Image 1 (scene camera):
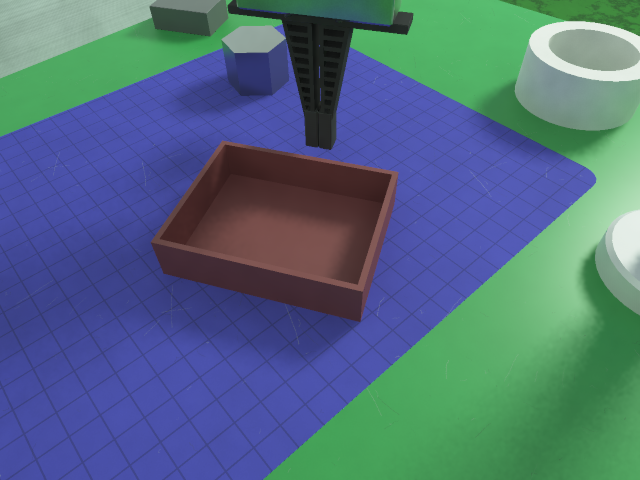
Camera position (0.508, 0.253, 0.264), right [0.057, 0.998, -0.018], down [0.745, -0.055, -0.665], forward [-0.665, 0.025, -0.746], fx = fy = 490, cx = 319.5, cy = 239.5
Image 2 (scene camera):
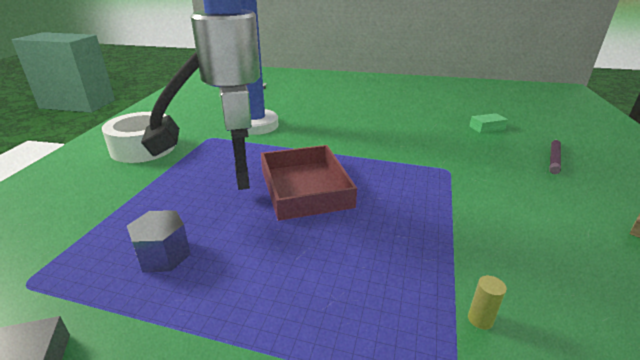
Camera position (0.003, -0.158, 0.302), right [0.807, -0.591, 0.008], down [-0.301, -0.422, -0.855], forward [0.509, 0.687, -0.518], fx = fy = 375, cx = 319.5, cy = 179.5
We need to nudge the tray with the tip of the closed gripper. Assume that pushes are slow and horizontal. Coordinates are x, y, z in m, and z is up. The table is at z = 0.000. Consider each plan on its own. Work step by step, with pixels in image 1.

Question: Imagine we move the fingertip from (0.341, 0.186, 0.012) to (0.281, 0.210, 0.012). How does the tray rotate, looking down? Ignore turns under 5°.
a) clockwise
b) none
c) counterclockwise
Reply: Center of mass: (284, 227)
Path: (202, 317) to (245, 241)
Looking along the push, its line passes 0.020 m left of the center of mass.
Pushing on the left turns it clockwise.
Answer: a

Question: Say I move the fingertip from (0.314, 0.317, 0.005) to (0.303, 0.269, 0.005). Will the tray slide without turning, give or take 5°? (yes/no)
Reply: Center of mass: (284, 227)
Path: (406, 275) to (333, 267)
Looking along the push, its line passes 0.027 m left of the center of mass.
Pushing on the left turns it clockwise.
Answer: no
